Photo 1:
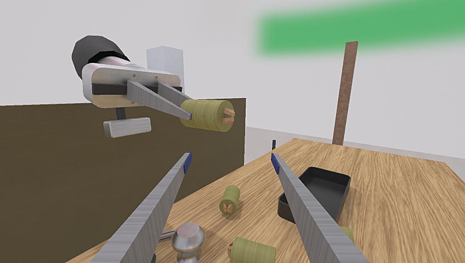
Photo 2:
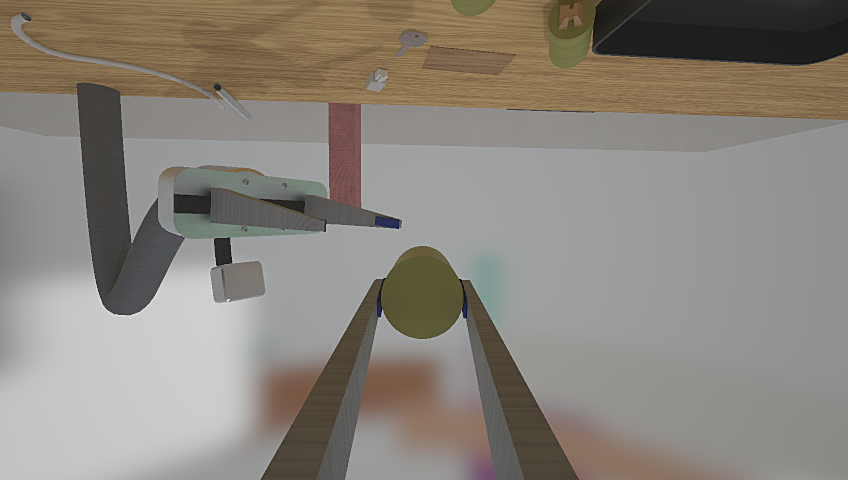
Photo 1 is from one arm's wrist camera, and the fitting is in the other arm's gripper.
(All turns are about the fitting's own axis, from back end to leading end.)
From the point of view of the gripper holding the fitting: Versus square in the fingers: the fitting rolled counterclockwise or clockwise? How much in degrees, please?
Counterclockwise, 11.6°

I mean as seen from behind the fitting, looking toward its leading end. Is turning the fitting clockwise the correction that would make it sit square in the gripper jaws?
Yes

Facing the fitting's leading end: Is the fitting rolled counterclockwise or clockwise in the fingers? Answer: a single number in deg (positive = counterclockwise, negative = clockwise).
-11.6

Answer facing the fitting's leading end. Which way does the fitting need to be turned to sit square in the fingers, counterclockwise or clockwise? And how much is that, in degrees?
Counterclockwise, 11.6°

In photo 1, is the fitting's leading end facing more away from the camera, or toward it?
Toward
